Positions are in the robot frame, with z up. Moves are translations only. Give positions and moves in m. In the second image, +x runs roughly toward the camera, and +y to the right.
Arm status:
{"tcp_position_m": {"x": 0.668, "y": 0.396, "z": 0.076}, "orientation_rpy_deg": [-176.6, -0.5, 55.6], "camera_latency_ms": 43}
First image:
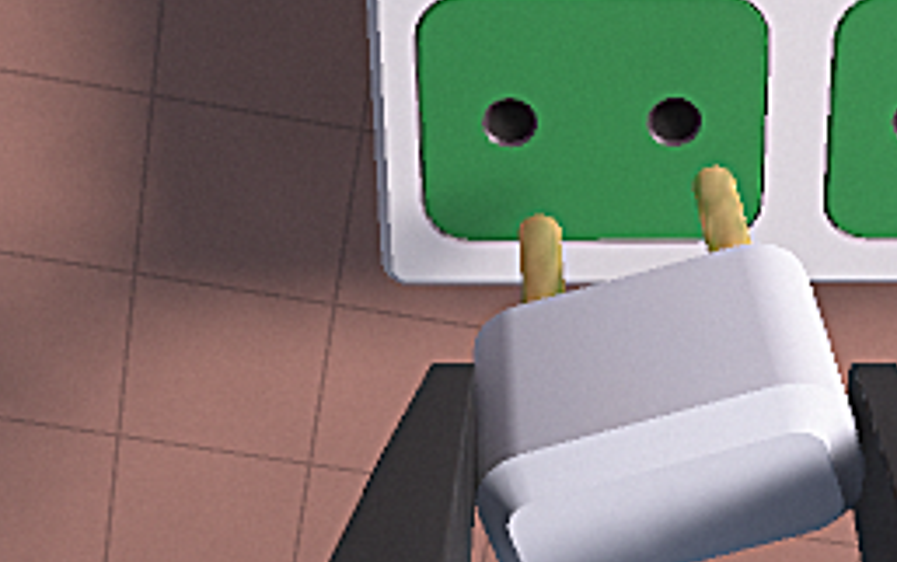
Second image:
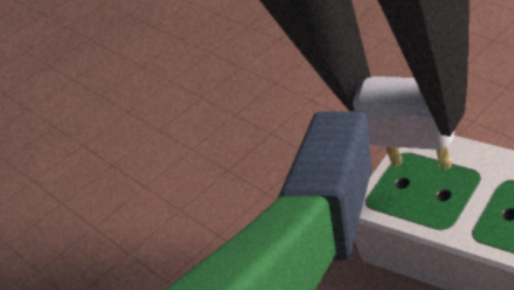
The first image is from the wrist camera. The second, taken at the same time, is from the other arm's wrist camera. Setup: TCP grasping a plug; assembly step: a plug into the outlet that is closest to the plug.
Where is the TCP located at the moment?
{"x": 0.668, "y": 0.396, "z": 0.076}
